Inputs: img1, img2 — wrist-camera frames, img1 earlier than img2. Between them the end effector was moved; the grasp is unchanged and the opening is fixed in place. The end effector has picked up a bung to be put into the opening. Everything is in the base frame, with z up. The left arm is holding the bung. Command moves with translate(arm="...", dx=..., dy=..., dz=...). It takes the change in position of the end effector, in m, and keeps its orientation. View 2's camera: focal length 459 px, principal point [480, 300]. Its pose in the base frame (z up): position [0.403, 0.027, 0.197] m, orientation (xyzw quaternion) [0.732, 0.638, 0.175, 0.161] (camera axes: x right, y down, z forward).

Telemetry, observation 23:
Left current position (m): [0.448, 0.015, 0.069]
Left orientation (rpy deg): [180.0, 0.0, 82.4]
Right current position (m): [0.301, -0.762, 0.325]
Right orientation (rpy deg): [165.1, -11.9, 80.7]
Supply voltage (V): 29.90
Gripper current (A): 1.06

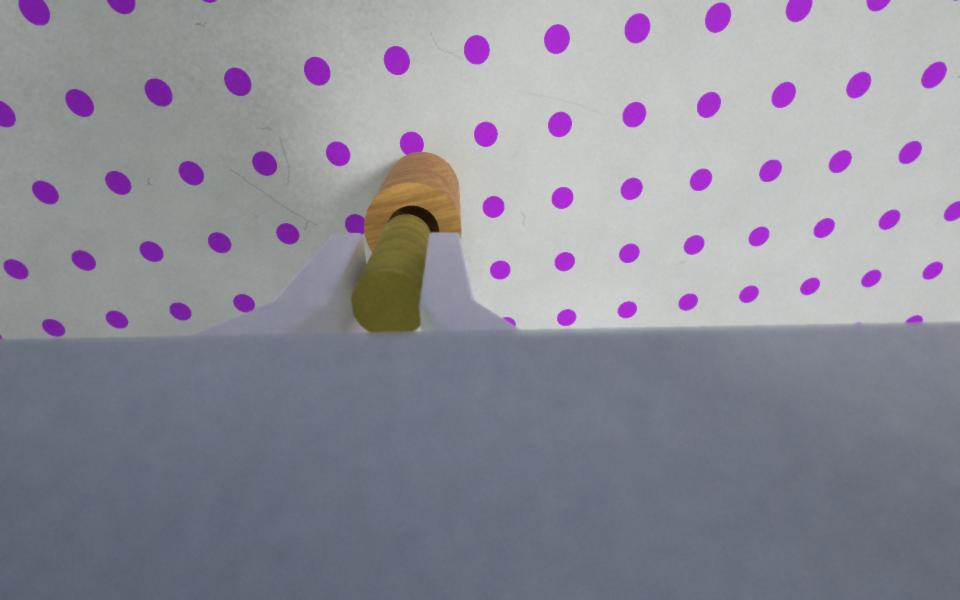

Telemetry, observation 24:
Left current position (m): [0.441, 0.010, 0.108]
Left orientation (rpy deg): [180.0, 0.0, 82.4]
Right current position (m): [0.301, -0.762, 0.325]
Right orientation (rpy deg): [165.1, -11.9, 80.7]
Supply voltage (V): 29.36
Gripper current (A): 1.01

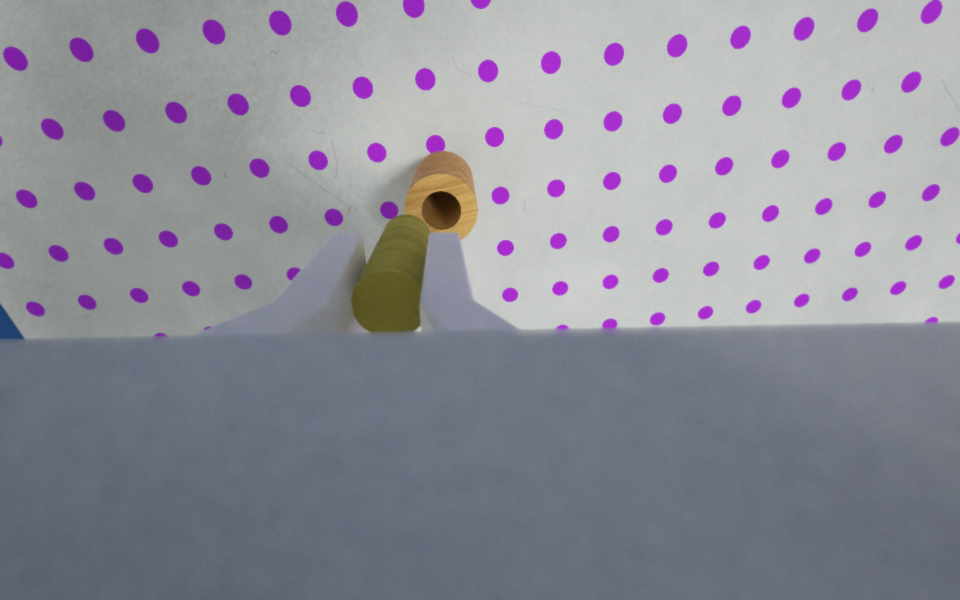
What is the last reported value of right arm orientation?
[165.1, -11.9, 80.7]
